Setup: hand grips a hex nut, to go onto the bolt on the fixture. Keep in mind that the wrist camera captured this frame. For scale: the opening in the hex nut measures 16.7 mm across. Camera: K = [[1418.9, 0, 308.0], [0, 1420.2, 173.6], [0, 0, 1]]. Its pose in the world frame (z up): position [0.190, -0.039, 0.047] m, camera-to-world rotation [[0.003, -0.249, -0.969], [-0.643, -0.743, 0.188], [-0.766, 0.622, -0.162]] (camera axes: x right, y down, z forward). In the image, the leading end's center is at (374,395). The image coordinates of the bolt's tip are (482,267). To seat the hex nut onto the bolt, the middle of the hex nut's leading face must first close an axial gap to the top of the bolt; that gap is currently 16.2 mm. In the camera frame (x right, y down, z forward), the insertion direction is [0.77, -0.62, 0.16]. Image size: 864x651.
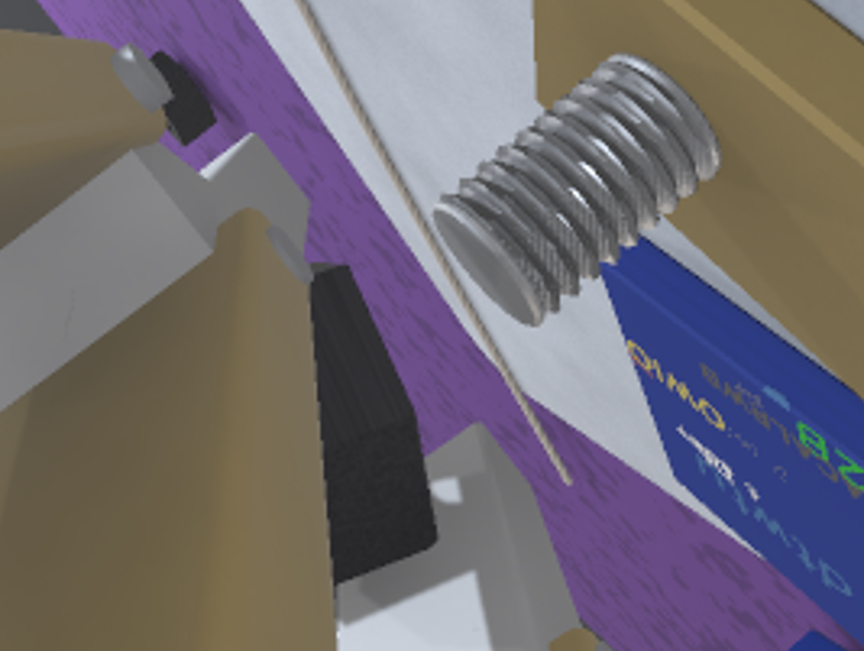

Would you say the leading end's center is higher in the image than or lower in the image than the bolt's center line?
lower

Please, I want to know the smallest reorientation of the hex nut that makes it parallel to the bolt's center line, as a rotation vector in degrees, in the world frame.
[20, -6, 0]

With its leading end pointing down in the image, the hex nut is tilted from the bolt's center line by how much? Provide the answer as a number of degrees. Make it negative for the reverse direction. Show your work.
Leading end at (374,395)
10 mm back along its center line: (272,432)
If it were straight, that would be at (290,466)
The difference has a component of 37.9 px up in the image
At about 11.19 px/mm, that's 37.9 / 11.19 = 3.4 mm
Its tail end leans asin(3.4 / 10) = 20° that way, so its leading end points down in the image
Answer: 20

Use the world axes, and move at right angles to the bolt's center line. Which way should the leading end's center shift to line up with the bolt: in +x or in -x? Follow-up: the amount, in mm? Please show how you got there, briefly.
Move down in the image ≈ -2.5 mm, along [-0.05, -1.00, 0.00]
Move away from the camera ≈ 3.5 mm, along [-1.00, 0.05, 0.00]
x: -2.5 × -0.05 + 3.5 × -1.0 = -3.4 mm
Answer: -x, 3.4 mm

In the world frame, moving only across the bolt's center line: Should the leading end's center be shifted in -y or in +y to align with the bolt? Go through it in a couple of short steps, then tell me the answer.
Move down in the image ≈ -2.5 mm, along [-0.05, -1.00, 0.00]
Move away from the camera ≈ 3.5 mm, along [-1.00, 0.05, 0.00]
y: -2.5 × -1.0 + 3.5 × 0.05 = 2.7 mm
Answer: +y

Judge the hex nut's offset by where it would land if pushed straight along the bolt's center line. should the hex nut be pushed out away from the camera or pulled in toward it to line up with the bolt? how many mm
pushed out away from the camera, 3.5 mm

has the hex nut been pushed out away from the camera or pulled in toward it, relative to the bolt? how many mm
pulled in toward the camera, 3.5 mm

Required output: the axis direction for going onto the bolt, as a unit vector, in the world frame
[0.00, 0.00, -1.00]

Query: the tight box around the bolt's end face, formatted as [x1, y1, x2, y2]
[432, 209, 534, 326]

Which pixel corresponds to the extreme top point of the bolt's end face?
(433,210)

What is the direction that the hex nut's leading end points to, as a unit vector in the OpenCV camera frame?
[0.93, -0.31, 0.20]

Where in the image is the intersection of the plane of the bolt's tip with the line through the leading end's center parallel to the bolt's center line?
(506,282)
